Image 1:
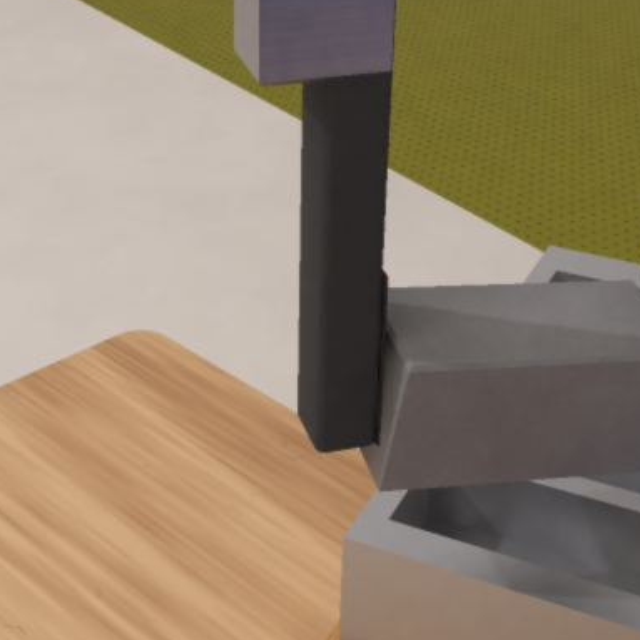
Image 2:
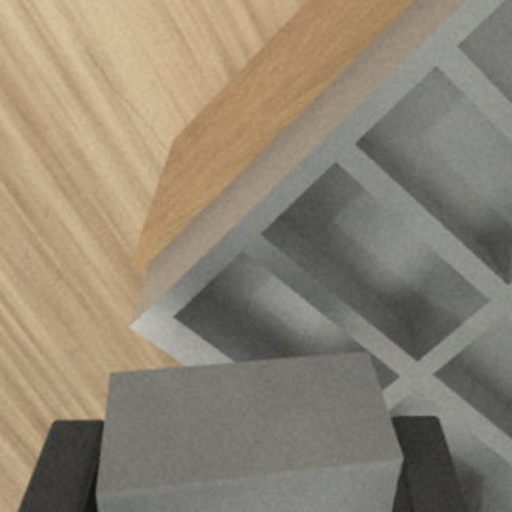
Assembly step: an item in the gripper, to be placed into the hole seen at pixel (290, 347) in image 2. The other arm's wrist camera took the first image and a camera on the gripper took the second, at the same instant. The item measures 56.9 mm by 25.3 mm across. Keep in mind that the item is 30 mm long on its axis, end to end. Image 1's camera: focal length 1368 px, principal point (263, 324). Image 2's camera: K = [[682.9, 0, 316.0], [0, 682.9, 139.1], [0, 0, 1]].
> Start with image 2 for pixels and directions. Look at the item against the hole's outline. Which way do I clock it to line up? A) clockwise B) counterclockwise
A

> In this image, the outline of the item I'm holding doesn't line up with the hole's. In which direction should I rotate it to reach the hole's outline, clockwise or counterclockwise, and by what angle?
Clockwise, 42°.

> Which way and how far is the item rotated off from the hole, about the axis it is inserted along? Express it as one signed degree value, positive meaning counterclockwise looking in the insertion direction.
+42°

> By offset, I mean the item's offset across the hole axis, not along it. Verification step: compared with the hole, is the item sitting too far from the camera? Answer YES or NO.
NO

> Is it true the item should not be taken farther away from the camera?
No

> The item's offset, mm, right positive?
-11.8 mm

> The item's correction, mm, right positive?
11.8 mm

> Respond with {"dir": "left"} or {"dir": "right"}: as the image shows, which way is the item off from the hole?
{"dir": "left"}

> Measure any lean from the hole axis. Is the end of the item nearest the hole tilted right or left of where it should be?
left

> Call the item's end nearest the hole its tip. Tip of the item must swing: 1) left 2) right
2

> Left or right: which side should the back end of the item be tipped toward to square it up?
Left

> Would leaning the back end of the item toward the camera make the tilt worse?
No
